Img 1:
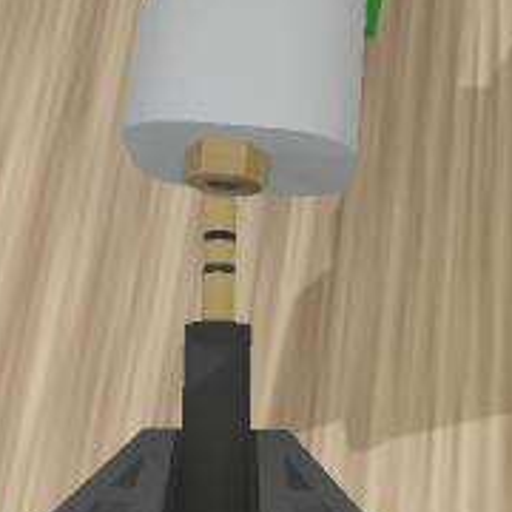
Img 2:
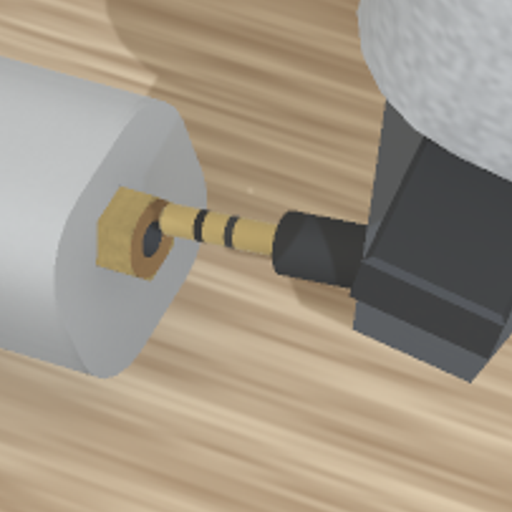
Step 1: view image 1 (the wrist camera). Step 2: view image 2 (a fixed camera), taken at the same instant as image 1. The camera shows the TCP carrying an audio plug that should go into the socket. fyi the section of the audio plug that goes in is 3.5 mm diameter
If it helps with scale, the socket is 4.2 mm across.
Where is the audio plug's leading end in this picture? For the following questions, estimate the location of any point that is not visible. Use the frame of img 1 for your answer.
x=220, y=196
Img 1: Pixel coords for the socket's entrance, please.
x=224, y=184
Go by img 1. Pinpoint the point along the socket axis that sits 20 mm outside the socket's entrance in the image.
x=204, y=362
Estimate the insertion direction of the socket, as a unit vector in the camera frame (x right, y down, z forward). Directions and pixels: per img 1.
[0.11, -0.91, 0.39]
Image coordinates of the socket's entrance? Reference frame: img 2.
x=152, y=238
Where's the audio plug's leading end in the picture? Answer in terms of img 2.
x=164, y=218
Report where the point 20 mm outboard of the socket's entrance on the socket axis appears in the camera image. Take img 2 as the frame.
x=316, y=286
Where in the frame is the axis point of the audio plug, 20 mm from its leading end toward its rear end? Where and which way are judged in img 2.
x=338, y=253
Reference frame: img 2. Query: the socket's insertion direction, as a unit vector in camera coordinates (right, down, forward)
[-0.94, -0.27, 0.23]
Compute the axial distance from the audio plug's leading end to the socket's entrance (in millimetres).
3 mm
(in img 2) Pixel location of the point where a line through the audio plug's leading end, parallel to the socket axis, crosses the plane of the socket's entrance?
x=142, y=211
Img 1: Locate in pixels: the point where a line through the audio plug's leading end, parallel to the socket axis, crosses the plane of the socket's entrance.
x=223, y=173
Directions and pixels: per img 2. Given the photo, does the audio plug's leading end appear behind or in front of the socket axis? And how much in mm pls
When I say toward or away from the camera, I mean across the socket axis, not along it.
in front, 4 mm
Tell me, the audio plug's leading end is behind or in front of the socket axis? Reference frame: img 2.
in front
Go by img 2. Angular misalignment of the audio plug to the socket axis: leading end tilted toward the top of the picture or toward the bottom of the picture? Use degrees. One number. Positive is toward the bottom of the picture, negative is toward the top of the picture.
4
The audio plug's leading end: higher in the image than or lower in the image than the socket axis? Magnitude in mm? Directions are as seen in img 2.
higher, 2 mm
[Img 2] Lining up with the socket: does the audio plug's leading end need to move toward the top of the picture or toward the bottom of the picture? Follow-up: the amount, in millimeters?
down, 2 mm
